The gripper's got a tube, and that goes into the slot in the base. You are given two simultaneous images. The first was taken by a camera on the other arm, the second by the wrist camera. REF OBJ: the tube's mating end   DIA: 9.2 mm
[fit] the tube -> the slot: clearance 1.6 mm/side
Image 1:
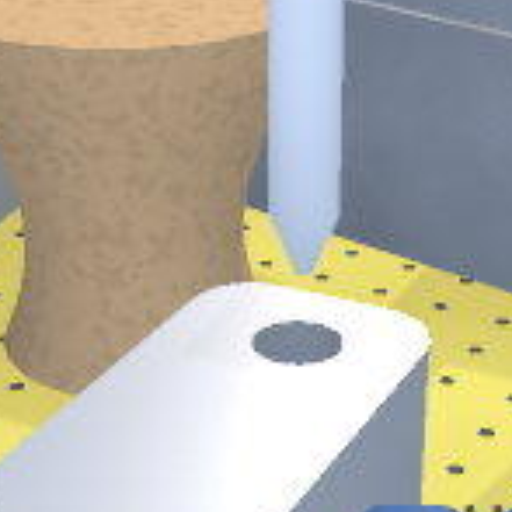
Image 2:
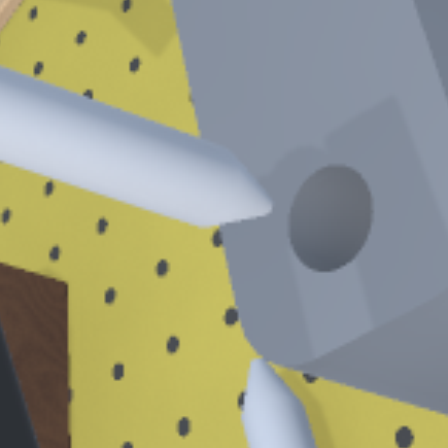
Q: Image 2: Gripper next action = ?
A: It's lined up and straight, so guide it straight in.
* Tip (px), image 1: [303, 272]
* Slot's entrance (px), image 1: [297, 342]
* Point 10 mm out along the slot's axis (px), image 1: [298, 275]
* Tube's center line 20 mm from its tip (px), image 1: [304, 129]
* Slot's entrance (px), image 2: [329, 217]
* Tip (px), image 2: [265, 205]
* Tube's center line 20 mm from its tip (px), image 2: [127, 157]
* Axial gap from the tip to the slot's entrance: 10 mm
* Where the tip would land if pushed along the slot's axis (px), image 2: [330, 227]
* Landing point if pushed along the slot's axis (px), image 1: [303, 339]
